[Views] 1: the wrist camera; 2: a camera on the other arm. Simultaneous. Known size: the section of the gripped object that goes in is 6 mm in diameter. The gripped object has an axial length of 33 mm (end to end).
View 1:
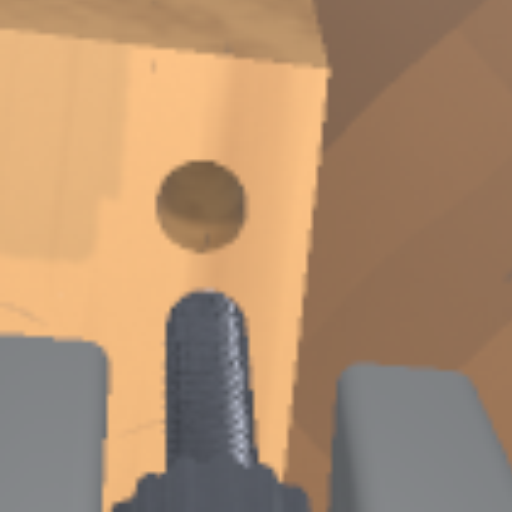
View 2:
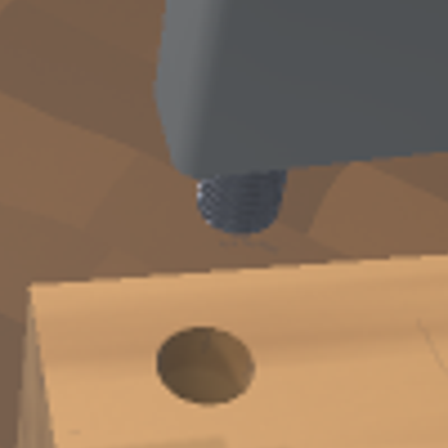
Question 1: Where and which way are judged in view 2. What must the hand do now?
It's lined up and straight, so guide it straight in.
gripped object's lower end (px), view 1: (205, 328)
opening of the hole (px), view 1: (201, 206)
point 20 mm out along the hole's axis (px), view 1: (207, 332)
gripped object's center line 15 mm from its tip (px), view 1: (210, 451)
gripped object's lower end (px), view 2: (237, 205)
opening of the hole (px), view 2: (205, 365)
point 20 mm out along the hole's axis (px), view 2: (235, 194)
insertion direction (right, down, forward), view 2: [0.05, 0.57, 0.82]
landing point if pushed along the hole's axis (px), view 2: (208, 365)
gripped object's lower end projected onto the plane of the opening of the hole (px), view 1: (200, 209)
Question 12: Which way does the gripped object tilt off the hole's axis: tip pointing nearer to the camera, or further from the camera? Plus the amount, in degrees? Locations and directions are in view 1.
0°
